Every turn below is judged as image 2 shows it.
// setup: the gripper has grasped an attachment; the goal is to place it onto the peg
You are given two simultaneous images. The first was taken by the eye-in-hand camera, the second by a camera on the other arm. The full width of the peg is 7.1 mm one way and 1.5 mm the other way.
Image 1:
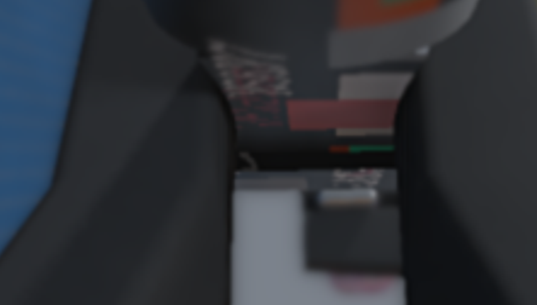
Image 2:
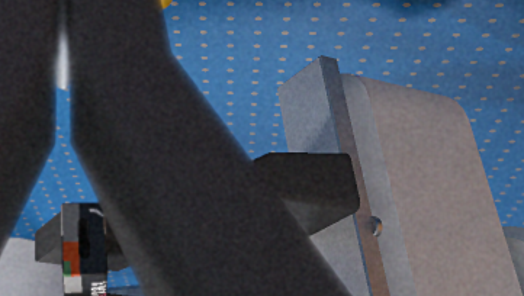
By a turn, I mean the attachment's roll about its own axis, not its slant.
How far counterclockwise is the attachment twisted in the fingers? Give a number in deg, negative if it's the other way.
0
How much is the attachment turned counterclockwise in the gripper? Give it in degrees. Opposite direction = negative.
0
